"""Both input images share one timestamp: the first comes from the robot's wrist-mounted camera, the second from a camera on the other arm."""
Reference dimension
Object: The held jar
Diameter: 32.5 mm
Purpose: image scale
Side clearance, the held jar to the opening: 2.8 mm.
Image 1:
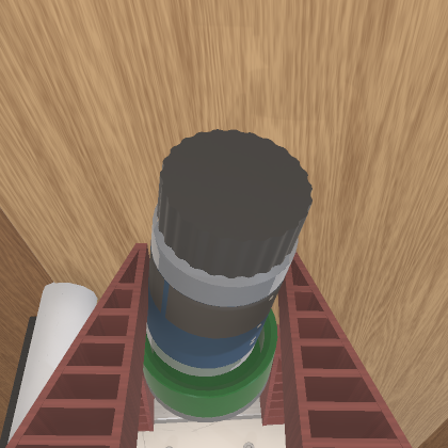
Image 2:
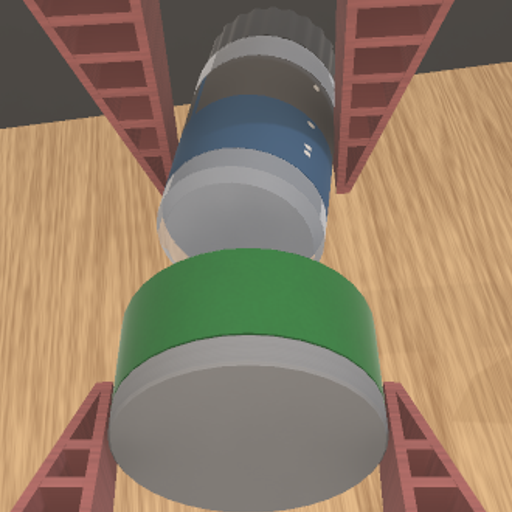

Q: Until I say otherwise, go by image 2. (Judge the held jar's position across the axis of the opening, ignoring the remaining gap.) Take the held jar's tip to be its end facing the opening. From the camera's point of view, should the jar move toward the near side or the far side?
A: Toward the far side.

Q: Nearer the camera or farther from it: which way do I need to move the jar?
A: Farther from it.

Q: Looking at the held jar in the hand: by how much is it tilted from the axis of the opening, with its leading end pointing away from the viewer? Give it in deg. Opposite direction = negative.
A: -1

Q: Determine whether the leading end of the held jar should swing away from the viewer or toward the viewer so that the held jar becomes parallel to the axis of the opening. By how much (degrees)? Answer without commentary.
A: 1° away
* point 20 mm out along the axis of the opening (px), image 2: (248, 263)
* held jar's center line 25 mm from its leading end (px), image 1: (213, 279)
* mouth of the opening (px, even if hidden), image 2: (248, 339)

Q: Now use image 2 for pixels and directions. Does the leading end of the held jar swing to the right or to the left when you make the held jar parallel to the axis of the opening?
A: right
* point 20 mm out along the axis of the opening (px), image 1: (206, 297)
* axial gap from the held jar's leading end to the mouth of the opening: 16.8 mm
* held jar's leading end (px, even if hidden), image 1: (201, 327)
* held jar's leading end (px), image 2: (238, 244)
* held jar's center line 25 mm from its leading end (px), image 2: (254, 163)
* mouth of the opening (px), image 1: (207, 328)
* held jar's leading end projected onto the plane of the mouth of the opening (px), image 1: (202, 351)
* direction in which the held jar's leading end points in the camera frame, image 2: [-0.13, 0.79, -0.60]
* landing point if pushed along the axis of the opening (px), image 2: (237, 310)

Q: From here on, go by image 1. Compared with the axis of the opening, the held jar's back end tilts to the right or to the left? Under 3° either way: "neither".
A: right

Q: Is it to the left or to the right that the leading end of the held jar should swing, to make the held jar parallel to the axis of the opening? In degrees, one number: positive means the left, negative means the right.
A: -7
